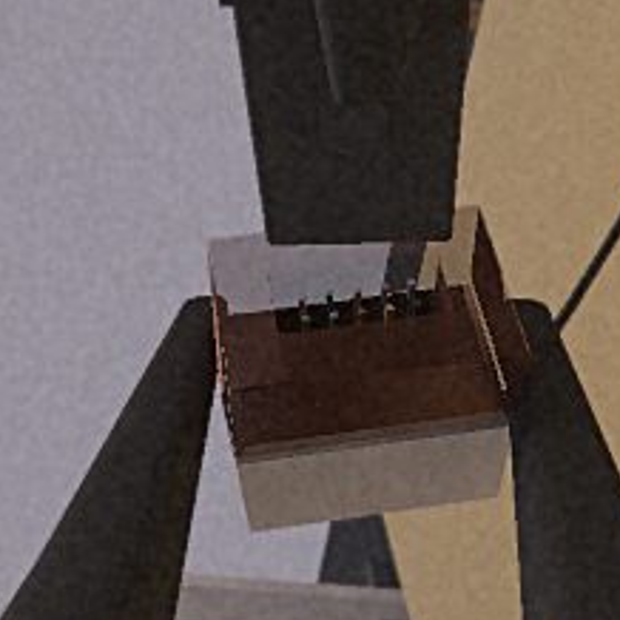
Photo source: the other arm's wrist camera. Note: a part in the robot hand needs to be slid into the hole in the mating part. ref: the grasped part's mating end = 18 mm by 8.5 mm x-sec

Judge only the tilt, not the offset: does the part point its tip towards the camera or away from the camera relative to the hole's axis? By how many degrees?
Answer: 0°
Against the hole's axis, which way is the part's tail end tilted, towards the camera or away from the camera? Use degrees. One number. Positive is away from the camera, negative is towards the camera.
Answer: 0
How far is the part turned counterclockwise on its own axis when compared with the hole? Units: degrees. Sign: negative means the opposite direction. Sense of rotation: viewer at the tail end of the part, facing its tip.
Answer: -9
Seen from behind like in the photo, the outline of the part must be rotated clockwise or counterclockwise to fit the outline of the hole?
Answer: counterclockwise
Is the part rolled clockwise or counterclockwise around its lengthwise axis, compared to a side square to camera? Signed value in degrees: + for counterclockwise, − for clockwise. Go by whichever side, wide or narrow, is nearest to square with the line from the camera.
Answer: -1
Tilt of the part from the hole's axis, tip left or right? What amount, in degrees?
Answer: right, 1°
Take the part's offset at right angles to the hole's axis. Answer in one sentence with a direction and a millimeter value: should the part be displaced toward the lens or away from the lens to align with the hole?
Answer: It should be displaced 2.2 mm toward the lens.
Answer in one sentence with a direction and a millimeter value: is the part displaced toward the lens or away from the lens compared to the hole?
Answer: It is displaced 2.2 mm away from the lens.
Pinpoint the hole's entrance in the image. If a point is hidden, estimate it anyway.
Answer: [359, 290]
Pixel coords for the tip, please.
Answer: [358, 214]
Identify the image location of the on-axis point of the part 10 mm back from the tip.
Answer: [356, 134]
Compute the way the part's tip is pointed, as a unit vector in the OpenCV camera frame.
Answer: [0.06, 0.60, 0.80]
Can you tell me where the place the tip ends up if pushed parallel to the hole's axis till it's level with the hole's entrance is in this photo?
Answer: [359, 275]
